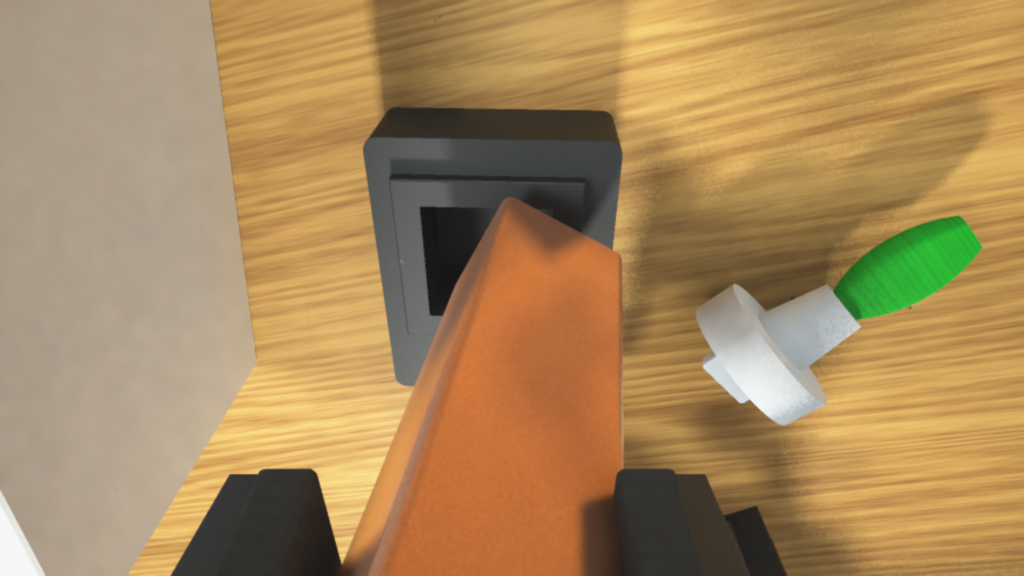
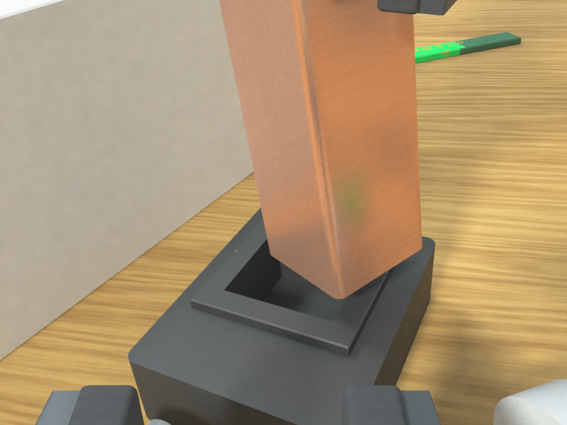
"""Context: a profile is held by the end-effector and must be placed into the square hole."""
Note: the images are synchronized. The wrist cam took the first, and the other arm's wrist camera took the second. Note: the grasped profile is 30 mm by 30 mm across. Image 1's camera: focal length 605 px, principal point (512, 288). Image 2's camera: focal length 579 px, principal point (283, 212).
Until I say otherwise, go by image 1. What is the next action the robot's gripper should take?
Tilt the profile's rear end 5.4° right, pivoting on its tip. Turn it 27.0° counterclockwise, as seen from its rear end. Shift the profile 11.3 mm left and 3.8 mm away from the camera. Then guide it straight in.

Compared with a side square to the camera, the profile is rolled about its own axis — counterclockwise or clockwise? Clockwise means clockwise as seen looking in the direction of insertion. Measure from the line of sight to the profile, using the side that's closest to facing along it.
Clockwise
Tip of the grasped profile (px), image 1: (535, 274)
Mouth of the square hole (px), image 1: (488, 265)
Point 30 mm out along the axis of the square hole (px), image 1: (476, 342)
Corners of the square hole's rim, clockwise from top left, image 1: (419, 206), (555, 209), (550, 319), (429, 315)
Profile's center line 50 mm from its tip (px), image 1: (500, 436)
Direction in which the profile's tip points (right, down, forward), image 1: [0.14, -0.55, 0.82]
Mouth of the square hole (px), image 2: (301, 269)
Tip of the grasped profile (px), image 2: (344, 249)
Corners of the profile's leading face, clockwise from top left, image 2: (267, 252), (348, 207), (425, 246), (339, 301)
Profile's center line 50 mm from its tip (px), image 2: (321, 66)
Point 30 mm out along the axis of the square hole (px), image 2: (295, 175)
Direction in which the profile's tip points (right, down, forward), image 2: [0.15, 0.85, 0.51]
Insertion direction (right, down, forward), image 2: [0.07, 0.83, 0.55]
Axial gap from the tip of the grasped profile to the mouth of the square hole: 8.0 mm
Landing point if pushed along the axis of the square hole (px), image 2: (344, 272)
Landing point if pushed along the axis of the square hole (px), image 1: (535, 257)
